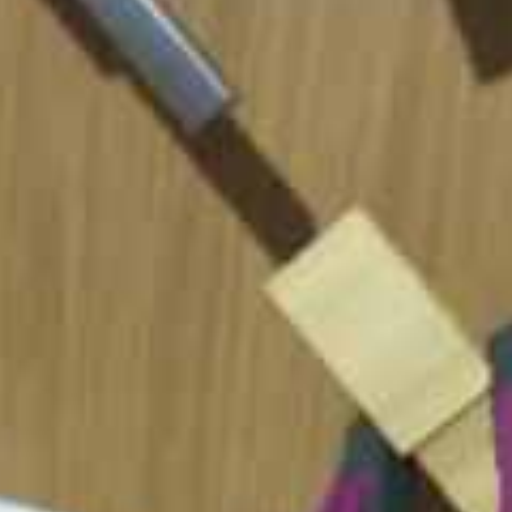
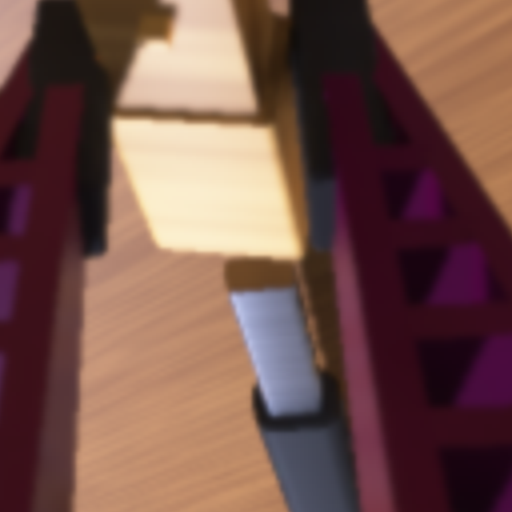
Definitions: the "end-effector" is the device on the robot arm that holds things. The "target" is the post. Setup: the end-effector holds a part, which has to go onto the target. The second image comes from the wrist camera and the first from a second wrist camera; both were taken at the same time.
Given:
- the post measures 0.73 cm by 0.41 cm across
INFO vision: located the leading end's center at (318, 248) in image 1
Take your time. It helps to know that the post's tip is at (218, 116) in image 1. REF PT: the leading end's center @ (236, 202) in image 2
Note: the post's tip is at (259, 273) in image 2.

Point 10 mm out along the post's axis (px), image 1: (270, 178)
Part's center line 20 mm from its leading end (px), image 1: (428, 383)
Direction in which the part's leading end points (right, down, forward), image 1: [-0.63, -0.77, -0.05]
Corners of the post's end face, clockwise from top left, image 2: (223, 258), (293, 252), (295, 288), (225, 294)
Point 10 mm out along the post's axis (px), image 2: (247, 231)
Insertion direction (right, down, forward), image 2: [0.17, 0.52, 0.84]
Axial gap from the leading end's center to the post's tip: 20 mm
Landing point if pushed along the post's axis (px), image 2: (263, 291)
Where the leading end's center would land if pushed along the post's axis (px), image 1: (209, 117)
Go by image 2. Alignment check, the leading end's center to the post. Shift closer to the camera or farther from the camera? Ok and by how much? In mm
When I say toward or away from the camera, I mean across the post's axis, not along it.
2 mm farther
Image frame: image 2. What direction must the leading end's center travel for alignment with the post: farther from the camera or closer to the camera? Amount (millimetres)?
2 mm farther
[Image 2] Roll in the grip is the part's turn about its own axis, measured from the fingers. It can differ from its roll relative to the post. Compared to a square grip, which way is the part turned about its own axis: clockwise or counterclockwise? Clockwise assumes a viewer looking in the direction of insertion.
Clockwise
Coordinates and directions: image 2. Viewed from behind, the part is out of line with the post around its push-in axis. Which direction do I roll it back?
Counterclockwise
